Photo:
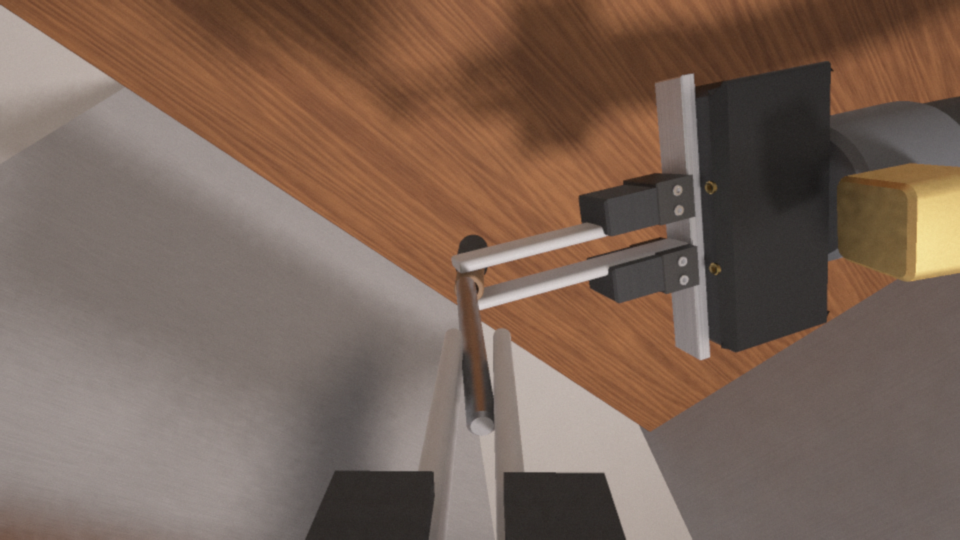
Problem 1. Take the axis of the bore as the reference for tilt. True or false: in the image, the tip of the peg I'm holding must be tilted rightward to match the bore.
True
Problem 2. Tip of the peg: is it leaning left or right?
Left.
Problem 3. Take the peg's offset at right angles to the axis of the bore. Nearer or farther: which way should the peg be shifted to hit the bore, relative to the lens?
Farther
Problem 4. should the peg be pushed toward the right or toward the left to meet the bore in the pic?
toward the right
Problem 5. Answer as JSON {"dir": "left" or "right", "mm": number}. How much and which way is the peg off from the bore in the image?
{"dir": "left", "mm": 1.4}
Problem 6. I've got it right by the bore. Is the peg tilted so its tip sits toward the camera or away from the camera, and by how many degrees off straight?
Tip toward the camera, 4°
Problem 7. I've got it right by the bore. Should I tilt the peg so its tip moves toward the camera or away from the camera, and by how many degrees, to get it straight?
Tip away from the camera, 4°
